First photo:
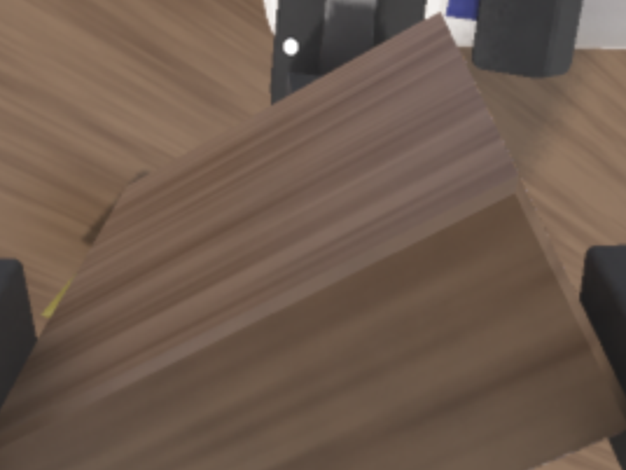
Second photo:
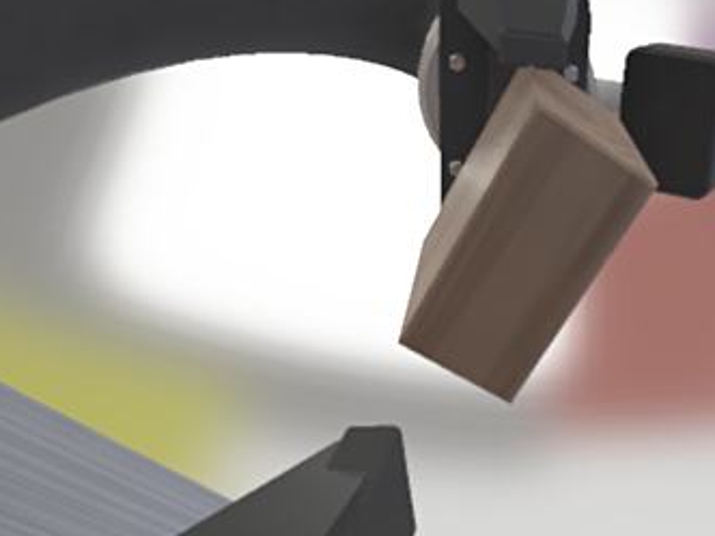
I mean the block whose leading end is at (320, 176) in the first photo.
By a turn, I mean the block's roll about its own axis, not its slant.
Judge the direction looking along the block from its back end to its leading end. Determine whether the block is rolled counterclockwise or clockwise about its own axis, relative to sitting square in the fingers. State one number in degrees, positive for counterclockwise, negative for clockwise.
28
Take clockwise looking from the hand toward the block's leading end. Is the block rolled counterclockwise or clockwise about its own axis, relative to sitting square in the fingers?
counterclockwise
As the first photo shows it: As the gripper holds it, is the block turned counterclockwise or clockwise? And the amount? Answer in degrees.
28° counterclockwise
